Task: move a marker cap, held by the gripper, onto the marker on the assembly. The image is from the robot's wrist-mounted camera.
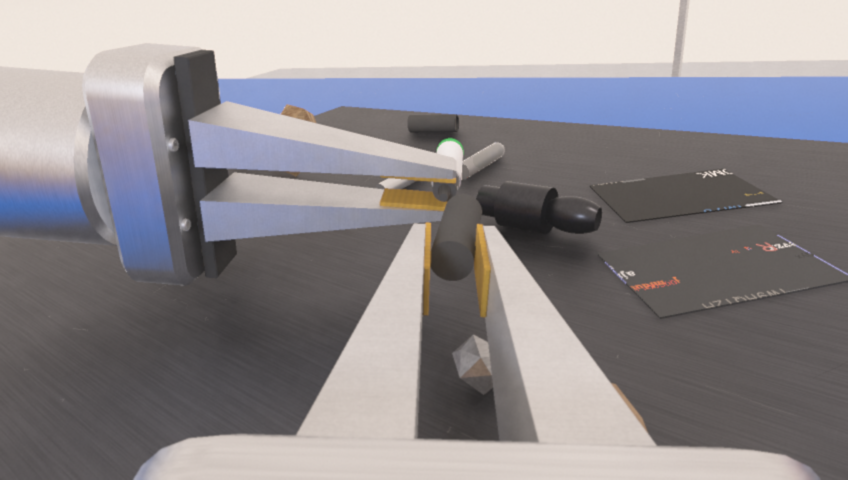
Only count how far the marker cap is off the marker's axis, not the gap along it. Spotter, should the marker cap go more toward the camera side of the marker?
Yes
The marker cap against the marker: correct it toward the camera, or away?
toward the camera
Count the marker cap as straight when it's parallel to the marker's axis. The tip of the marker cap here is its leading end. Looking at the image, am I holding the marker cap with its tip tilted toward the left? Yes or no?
No
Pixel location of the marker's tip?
(443, 197)
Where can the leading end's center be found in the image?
(463, 211)
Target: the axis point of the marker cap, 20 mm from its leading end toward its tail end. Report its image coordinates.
(458, 231)
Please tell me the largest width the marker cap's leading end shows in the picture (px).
37
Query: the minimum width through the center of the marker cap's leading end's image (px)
34
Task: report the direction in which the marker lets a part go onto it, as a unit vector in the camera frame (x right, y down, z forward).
[0.07, -0.44, 0.90]
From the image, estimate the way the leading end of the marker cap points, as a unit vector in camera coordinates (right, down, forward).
[0.15, -0.43, 0.89]
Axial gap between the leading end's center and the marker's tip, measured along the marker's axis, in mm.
4.4 mm
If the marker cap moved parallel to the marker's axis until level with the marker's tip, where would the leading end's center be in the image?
(463, 207)
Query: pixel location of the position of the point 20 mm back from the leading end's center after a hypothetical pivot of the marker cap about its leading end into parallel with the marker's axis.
(462, 231)
